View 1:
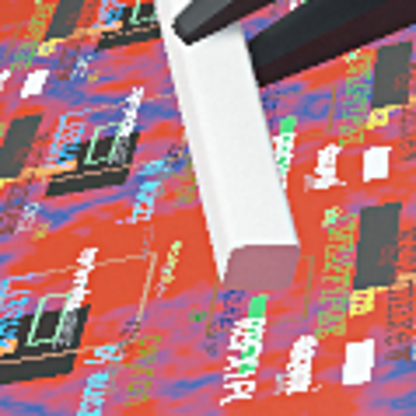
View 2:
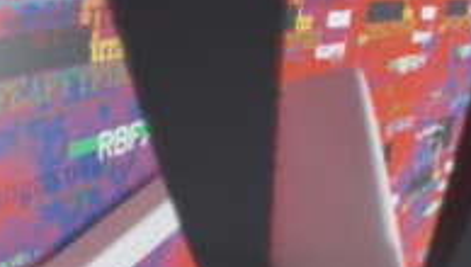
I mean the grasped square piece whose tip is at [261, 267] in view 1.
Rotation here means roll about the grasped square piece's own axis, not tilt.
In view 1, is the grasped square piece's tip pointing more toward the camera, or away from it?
Toward
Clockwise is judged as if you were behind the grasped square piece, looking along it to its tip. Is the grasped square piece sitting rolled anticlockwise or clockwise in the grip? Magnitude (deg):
Anticlockwise, 19.9°
